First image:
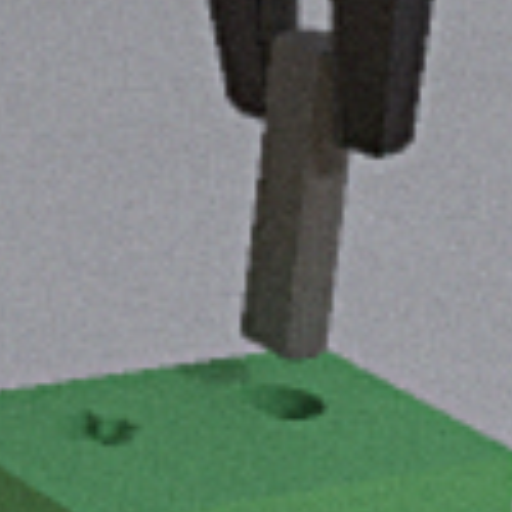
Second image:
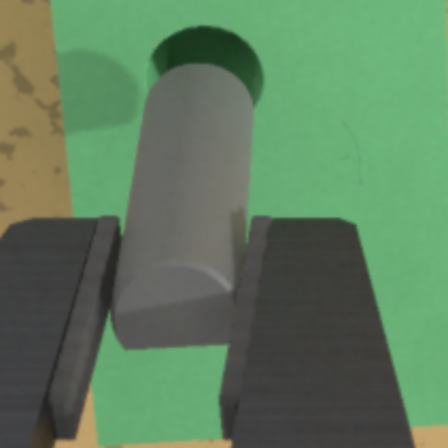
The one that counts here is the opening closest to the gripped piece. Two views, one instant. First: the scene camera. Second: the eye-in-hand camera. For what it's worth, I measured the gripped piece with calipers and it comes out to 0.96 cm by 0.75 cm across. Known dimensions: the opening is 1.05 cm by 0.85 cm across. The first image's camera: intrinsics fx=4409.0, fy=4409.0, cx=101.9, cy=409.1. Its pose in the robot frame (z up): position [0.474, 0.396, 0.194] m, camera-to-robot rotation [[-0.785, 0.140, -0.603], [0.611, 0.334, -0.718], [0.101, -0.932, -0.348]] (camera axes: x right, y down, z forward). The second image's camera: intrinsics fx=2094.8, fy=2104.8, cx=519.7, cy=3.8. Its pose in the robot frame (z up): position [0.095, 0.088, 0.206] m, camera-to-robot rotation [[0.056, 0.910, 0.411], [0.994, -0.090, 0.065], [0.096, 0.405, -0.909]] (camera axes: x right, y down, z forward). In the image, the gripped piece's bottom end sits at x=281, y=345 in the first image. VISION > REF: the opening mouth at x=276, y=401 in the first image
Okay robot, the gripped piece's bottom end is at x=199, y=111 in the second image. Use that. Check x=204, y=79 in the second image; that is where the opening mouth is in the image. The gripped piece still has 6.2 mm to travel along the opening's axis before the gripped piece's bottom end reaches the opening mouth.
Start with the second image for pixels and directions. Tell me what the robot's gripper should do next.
It's lined up and straight, so guide it straight in.
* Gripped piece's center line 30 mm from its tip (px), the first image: x=313, y=73
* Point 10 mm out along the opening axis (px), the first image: x=287, y=312
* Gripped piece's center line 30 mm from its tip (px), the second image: x=178, y=293
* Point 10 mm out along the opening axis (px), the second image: x=199, y=130
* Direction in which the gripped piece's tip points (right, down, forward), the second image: [-0.09, -0.40, 0.91]
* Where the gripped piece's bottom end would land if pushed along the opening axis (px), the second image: x=202, y=80
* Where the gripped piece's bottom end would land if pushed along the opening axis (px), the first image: x=274, y=400
